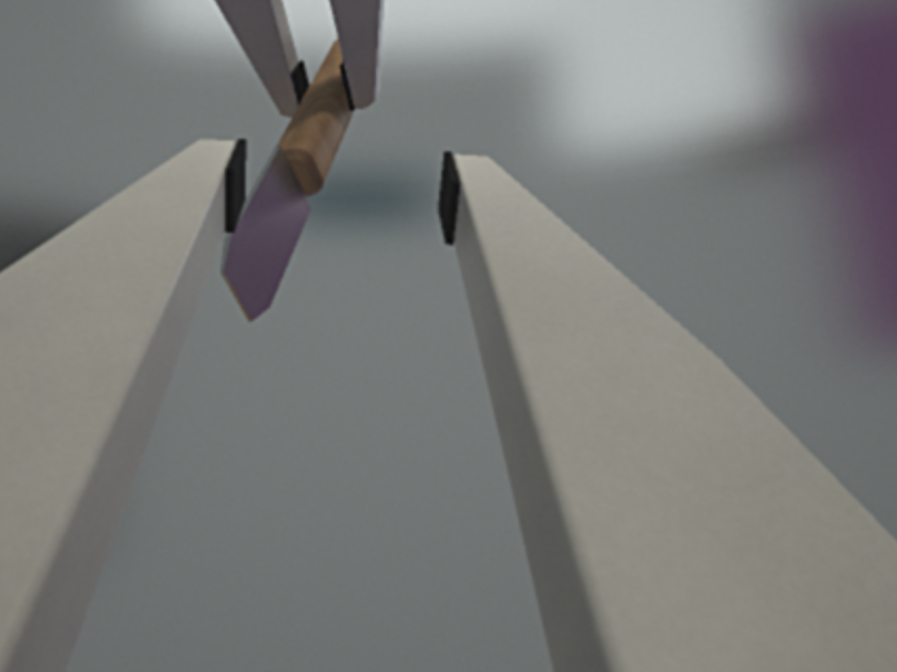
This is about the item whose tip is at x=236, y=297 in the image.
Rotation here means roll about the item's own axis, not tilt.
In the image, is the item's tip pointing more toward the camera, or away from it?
toward

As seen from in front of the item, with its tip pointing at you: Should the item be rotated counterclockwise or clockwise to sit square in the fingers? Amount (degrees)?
clockwise, 9 degrees

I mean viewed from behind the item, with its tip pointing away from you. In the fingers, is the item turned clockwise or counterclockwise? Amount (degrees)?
clockwise, 9 degrees

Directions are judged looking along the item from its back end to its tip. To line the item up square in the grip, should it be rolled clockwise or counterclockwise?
counterclockwise

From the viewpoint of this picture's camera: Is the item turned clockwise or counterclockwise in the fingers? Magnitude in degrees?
counterclockwise, 9 degrees
